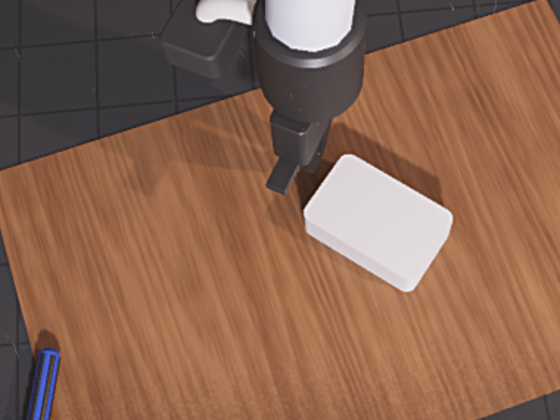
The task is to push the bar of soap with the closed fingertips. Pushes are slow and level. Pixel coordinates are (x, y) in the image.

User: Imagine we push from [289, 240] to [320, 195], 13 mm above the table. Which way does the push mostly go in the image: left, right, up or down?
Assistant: up

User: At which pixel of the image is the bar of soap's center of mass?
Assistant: [377, 222]

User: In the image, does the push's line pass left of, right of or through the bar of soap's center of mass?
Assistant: Left of it

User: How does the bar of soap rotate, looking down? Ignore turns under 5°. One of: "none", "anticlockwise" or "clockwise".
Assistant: clockwise
